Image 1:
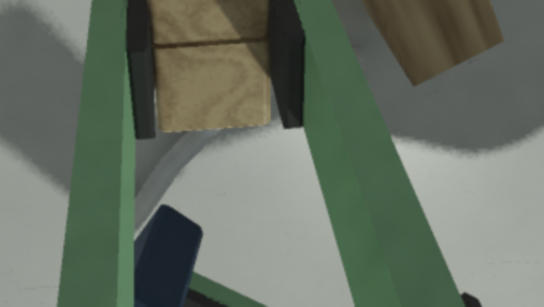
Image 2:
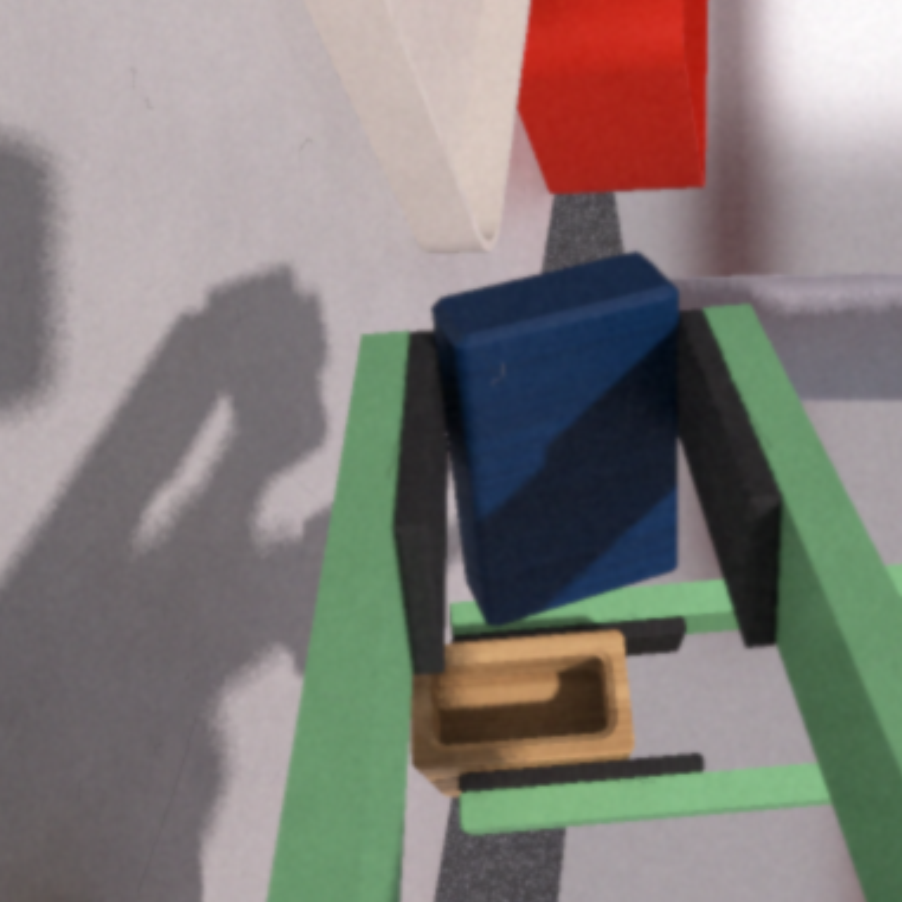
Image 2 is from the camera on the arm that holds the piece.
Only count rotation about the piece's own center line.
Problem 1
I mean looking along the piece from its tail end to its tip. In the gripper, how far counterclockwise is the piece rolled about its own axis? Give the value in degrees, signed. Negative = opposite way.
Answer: 17

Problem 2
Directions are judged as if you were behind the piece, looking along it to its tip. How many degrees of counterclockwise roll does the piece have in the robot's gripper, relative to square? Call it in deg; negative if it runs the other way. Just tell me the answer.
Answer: 17

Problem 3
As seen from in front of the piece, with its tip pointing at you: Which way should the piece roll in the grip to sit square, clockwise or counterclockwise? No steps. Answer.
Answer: Counterclockwise
